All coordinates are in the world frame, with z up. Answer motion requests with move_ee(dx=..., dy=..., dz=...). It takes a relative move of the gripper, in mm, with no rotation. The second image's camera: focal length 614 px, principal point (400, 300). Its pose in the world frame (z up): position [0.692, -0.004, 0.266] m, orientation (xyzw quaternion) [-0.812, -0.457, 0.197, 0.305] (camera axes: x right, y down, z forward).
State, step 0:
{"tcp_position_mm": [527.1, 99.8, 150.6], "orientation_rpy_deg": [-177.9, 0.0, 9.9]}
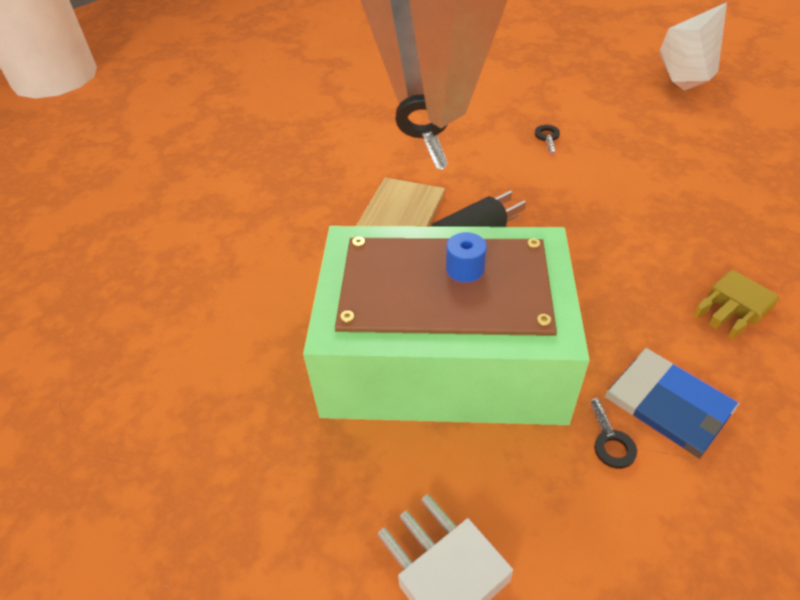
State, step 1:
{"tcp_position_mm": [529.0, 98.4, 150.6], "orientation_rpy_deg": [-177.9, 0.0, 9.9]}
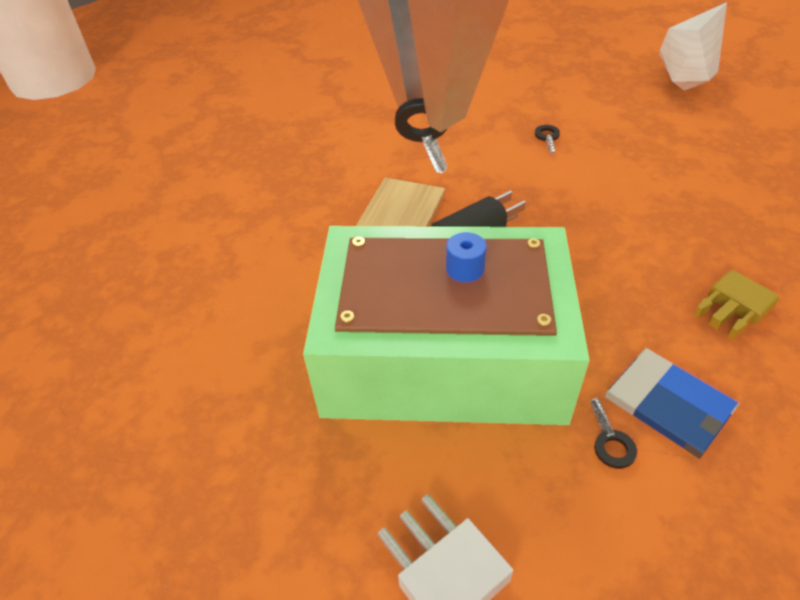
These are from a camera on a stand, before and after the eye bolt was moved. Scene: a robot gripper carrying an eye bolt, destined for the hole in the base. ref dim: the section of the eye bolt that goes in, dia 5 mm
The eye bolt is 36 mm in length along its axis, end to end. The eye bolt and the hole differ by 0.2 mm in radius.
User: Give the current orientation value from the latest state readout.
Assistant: [-177.9, 0.0, 9.9]
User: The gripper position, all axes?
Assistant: [529.0, 98.4, 150.6]
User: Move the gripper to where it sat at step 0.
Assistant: move_ee(dx=-1.9, dy=1.4, dz=0.0)
